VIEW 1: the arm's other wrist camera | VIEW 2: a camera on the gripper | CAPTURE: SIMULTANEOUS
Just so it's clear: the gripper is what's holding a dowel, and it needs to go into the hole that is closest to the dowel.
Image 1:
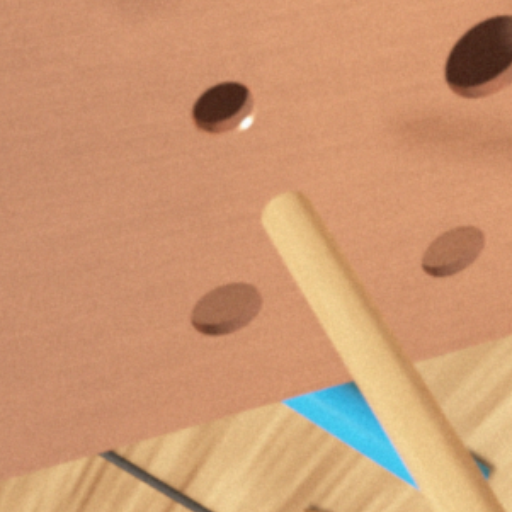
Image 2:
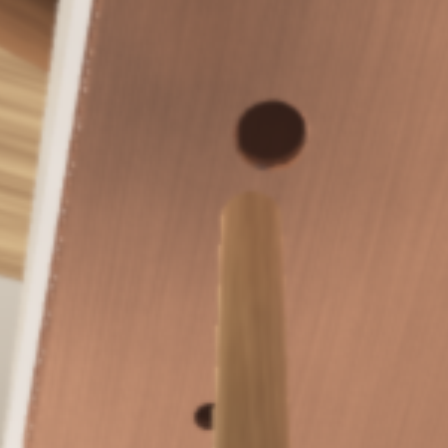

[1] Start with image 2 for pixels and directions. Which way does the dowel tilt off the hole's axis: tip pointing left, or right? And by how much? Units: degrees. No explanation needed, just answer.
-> right, 3.8 degrees
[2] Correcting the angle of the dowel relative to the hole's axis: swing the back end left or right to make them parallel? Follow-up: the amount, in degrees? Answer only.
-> right, 3.8 degrees
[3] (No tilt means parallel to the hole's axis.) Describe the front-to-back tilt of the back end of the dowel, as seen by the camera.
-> Leaning toward the camera
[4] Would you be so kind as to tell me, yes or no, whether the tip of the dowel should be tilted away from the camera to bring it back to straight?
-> No
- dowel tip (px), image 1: [287, 212]
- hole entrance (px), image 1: [225, 110]
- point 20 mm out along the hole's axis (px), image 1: [291, 232]
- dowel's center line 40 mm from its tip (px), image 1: [455, 489]
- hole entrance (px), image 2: [272, 135]
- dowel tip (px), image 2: [251, 220]
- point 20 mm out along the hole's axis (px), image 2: [289, 216]
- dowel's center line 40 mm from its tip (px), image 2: [251, 439]
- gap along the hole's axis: 20.4 mm
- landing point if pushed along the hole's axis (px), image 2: [237, 136]
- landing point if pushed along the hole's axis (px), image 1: [218, 86]
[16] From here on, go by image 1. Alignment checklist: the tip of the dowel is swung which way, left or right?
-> left
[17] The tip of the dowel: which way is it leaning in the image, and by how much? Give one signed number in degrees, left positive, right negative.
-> 1.9°
